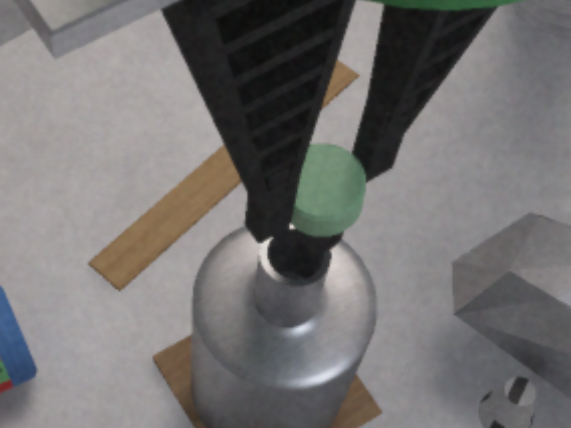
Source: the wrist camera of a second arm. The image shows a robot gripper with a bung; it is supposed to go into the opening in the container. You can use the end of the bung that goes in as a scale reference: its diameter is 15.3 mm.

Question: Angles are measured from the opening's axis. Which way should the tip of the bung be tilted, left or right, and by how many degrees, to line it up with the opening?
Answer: Left, 4 degrees

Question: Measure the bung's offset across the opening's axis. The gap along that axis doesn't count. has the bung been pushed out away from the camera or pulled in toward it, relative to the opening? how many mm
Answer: pushed out away from the camera, 5.1 mm

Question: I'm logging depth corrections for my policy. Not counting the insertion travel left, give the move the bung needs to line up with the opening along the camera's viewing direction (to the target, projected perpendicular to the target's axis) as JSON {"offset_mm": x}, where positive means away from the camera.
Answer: {"offset_mm": -5.1}

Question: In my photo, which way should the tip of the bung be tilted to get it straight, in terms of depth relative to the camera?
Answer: Toward the camera

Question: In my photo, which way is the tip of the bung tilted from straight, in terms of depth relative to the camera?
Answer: Away from the camera

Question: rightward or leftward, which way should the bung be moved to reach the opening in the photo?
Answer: leftward

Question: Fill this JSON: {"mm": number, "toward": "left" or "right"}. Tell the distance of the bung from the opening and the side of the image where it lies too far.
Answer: {"mm": 4.8, "toward": "right"}

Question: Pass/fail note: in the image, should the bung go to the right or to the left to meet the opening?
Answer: To the left
